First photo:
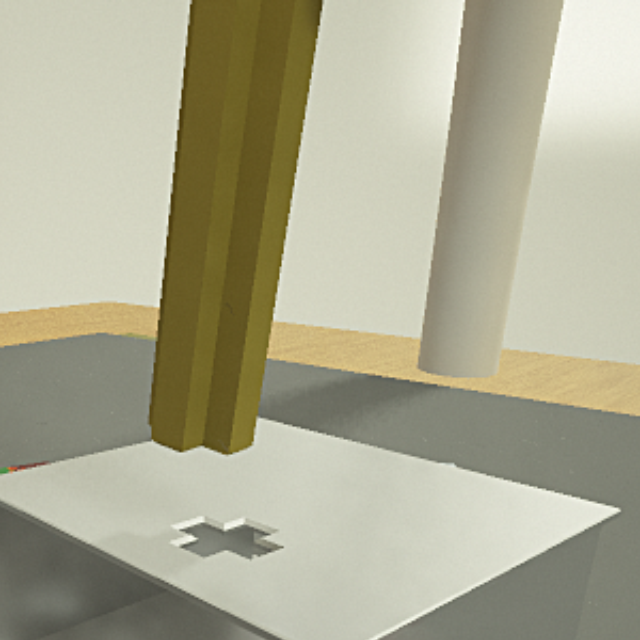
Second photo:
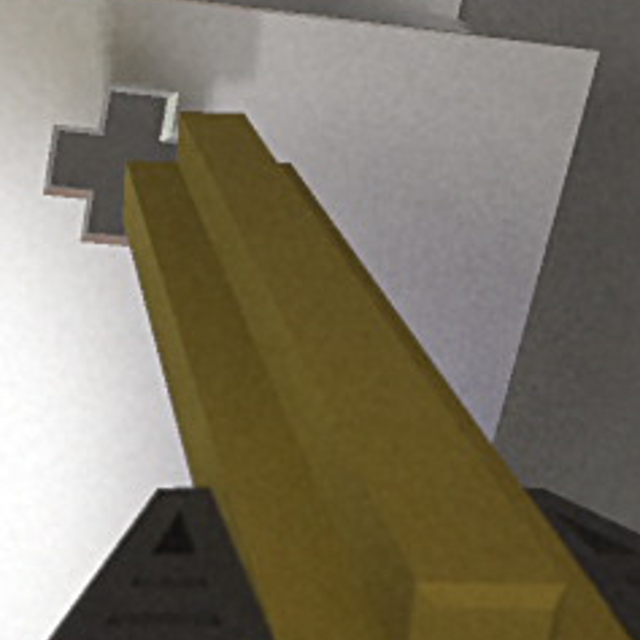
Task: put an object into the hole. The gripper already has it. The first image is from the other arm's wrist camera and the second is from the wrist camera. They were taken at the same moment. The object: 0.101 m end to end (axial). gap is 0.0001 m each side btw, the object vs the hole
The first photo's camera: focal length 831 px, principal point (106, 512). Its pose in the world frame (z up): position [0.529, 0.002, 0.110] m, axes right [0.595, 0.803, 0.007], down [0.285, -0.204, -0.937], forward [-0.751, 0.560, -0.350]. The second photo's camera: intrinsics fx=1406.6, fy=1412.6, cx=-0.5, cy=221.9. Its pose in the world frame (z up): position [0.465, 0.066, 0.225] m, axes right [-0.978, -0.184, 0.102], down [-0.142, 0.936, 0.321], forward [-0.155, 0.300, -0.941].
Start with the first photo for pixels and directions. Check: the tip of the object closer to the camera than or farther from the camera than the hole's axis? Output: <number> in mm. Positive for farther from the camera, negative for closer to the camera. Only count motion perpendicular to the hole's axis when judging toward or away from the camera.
0.8

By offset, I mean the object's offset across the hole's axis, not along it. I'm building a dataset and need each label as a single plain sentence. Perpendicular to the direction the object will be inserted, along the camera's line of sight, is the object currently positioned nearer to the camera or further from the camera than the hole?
It is positioned further from the camera.

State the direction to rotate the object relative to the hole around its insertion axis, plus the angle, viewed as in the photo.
clockwise, 7°

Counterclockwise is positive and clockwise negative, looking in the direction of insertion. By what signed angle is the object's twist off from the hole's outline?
+7°

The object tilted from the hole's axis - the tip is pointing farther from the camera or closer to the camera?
Farther

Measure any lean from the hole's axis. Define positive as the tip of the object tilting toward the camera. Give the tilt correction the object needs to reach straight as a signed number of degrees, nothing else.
4

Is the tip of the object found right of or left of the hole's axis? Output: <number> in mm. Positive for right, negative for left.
-6.2

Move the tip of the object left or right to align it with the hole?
Right

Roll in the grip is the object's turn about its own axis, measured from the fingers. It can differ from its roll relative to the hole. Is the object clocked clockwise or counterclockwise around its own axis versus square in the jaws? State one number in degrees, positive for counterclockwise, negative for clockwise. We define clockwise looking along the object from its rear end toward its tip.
-1

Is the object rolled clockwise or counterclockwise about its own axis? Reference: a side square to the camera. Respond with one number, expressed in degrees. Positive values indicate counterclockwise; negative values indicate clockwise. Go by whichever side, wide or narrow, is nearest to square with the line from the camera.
-36

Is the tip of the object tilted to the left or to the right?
The tip is tilted to the left.

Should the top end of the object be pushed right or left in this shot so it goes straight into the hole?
Left.

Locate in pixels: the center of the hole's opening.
(225, 536)

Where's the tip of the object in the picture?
(198, 438)

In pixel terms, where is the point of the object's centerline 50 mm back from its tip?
(235, 156)

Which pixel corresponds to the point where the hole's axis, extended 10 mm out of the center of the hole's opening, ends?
(228, 488)

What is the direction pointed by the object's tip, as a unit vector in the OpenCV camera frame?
[-0.08, 0.90, 0.42]

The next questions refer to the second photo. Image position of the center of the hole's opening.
(128, 168)

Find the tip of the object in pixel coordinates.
(205, 190)

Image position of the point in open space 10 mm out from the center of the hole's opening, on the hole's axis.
(143, 191)

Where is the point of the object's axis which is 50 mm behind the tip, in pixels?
(285, 360)

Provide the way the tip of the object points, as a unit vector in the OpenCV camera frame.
[0.00, -0.31, 0.95]

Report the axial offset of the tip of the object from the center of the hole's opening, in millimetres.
19.6 mm

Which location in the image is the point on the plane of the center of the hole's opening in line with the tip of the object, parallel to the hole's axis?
(169, 145)

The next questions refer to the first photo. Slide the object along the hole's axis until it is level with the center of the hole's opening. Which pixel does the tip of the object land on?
(194, 533)

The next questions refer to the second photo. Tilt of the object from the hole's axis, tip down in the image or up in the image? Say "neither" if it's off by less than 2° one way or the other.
neither
